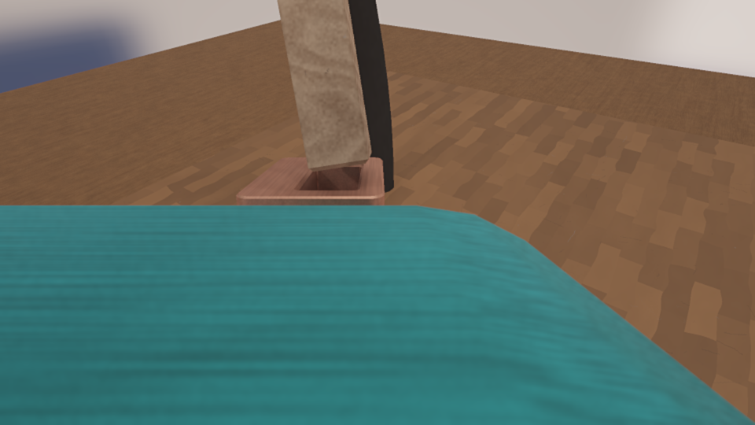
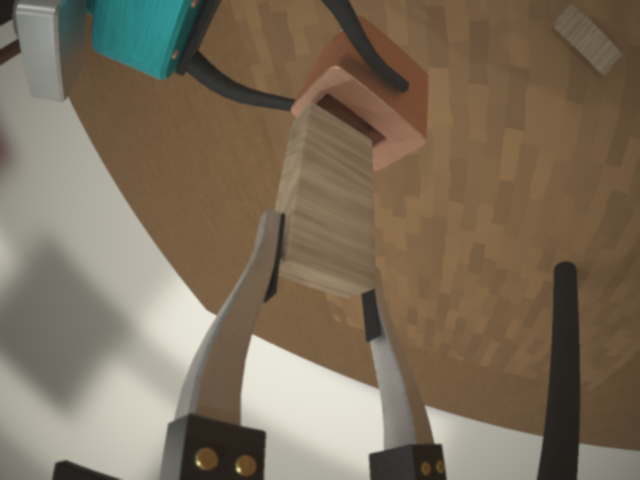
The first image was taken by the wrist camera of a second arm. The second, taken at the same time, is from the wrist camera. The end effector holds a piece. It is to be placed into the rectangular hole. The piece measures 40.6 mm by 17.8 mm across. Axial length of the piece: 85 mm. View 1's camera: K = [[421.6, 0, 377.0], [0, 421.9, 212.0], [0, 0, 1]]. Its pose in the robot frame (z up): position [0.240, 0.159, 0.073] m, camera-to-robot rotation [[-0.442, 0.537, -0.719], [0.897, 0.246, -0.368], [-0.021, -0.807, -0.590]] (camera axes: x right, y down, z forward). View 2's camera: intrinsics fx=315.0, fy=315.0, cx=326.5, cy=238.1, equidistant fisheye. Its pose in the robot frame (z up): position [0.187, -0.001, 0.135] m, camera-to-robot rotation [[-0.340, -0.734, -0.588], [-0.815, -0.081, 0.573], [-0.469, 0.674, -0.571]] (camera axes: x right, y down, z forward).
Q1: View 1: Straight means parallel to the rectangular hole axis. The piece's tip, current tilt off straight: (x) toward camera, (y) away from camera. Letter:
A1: x
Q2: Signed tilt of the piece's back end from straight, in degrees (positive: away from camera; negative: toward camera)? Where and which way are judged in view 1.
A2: +7°
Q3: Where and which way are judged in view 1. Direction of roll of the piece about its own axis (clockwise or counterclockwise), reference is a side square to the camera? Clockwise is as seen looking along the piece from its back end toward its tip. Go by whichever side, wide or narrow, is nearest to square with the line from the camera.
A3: Clockwise
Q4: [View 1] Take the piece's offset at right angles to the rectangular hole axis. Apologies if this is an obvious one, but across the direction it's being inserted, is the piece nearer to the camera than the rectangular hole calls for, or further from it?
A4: nearer
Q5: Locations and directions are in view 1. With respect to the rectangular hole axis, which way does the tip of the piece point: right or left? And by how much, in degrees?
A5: 8 degrees right
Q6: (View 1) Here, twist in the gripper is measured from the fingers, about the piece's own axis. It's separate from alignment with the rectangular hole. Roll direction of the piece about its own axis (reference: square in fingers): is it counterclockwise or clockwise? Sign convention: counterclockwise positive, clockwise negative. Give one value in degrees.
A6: 0
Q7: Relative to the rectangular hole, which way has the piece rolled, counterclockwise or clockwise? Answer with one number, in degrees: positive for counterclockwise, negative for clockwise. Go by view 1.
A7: 0
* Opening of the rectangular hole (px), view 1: [333, 175]
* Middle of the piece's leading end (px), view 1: [344, 162]
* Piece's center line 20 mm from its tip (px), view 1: [334, 101]
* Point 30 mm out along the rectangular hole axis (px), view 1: [330, 85]
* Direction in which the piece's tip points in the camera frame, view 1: [0.15, 0.97, 0.19]
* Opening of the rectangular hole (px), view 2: [347, 125]
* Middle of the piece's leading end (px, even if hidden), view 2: [332, 130]
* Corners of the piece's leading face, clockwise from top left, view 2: [311, 103], [369, 139], [351, 154], [294, 121]
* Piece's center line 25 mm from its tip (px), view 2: [330, 163]
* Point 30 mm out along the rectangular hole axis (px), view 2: [334, 165]
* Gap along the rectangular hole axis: 5.4 mm
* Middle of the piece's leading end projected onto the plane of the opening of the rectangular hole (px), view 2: [335, 123]
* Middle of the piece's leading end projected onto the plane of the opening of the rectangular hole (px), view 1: [345, 178]
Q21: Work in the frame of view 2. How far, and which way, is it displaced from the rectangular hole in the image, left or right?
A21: 6.4 mm left
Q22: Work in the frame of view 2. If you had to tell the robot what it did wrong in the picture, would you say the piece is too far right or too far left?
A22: I'd say it's too far left.
